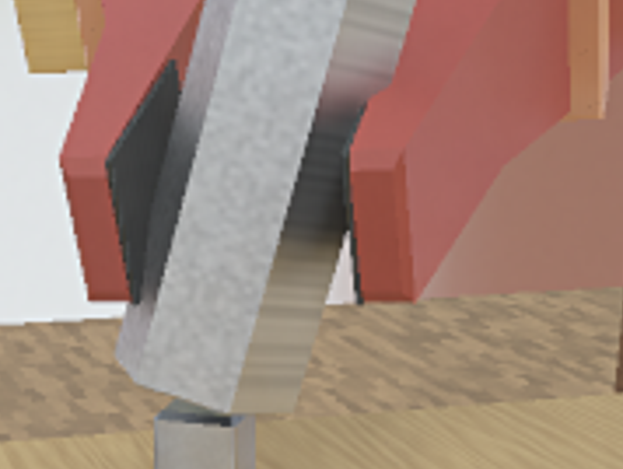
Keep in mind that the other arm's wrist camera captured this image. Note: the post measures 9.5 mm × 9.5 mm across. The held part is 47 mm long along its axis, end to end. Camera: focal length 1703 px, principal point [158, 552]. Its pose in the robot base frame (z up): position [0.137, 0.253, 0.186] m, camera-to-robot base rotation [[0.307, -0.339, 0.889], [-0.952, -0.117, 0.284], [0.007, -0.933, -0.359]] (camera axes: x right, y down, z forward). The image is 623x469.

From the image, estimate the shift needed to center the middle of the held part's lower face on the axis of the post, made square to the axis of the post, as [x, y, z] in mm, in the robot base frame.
[1.6, 0.0, 0.0]
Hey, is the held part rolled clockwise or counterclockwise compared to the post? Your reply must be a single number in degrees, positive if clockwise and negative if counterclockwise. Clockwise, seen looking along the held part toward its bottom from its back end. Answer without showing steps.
28
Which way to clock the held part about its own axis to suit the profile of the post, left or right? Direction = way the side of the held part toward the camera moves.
right
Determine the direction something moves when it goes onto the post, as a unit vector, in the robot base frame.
[0.00, 0.00, -1.00]
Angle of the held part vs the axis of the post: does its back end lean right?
yes
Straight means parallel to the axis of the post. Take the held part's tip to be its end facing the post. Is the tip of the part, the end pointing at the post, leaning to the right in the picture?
No
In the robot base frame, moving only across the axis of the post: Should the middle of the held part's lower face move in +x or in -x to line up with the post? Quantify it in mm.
+x, 2 mm
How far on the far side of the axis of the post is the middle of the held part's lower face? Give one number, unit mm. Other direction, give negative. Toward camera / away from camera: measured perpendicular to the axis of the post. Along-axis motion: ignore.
-2
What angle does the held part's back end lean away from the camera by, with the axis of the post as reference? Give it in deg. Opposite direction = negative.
2
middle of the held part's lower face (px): [201, 386]
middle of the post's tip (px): [205, 404]
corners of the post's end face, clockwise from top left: [160, 410], [182, 391], [250, 398], [230, 417]
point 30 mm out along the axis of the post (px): [210, 127]
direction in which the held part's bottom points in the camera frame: [-0.25, 0.91, 0.33]
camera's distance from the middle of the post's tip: 19.0 cm
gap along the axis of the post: 2 mm
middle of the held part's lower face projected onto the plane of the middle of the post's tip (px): [201, 408]
